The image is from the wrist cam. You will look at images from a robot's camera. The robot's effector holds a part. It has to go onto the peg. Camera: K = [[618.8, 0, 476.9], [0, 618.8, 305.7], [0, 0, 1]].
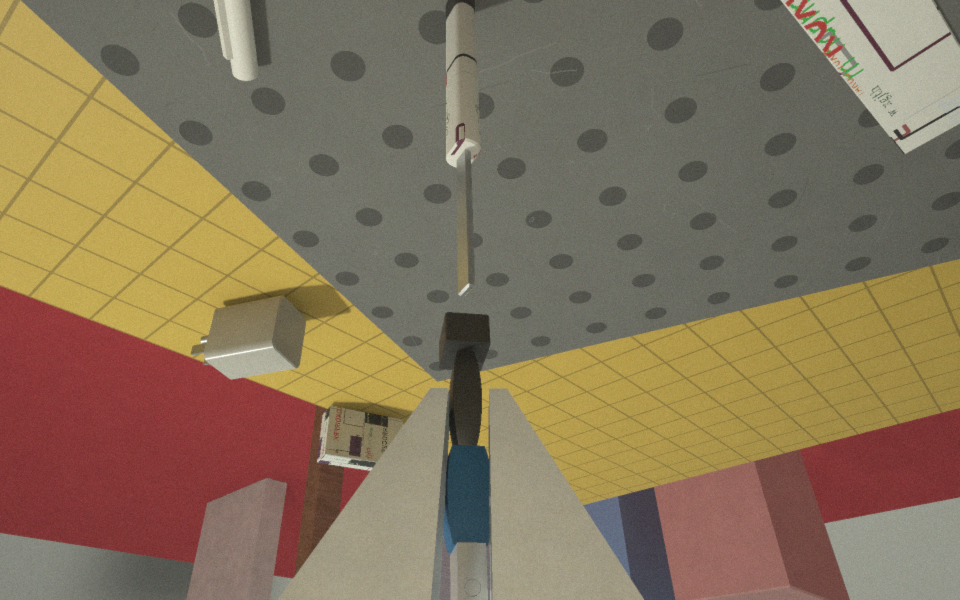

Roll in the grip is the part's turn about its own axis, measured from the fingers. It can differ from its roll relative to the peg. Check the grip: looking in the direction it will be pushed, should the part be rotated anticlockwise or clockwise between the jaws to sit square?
It should be rotated anticlockwise between the jaws.
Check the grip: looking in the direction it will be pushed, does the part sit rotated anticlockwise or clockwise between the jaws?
It sits rotated clockwise between the jaws.
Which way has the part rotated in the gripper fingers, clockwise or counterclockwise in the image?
Clockwise
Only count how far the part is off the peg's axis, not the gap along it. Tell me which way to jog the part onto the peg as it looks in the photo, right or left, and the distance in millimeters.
Right, 1 millimeter
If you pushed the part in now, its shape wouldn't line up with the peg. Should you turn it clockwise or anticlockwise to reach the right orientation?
Turn it clockwise.
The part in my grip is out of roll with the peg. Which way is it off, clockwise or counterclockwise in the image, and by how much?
Counterclockwise, by 22°.
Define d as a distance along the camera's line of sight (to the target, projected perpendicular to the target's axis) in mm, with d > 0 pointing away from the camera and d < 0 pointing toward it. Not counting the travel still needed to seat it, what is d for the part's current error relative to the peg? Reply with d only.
6
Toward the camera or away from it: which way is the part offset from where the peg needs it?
Away
